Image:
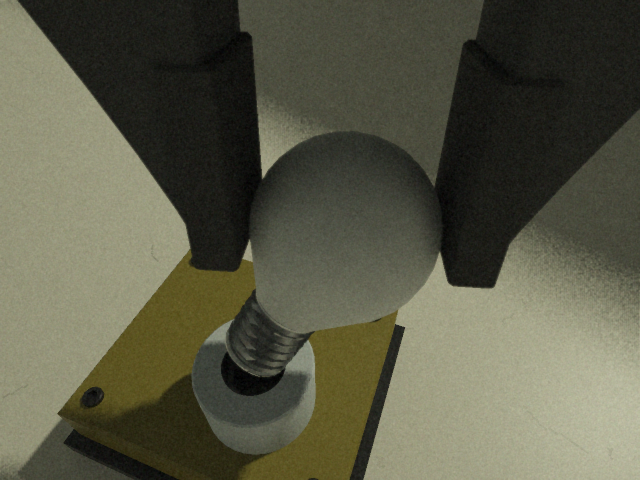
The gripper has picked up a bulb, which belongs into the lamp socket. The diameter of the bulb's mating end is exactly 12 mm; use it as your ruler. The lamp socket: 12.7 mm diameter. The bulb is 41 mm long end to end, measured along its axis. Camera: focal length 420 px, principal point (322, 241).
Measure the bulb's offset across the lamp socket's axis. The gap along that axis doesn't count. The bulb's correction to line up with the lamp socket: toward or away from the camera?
Away
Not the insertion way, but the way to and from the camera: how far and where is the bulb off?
3.7 mm too close to the camera
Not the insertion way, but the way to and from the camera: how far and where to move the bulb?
3.7 mm farther from the camera
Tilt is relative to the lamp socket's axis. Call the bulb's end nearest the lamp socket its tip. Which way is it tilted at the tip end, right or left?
left
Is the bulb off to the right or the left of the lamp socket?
It's off to the right.
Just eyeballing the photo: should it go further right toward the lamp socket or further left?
It should go further left.
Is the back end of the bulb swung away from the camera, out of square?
Yes
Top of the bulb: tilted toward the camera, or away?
Away
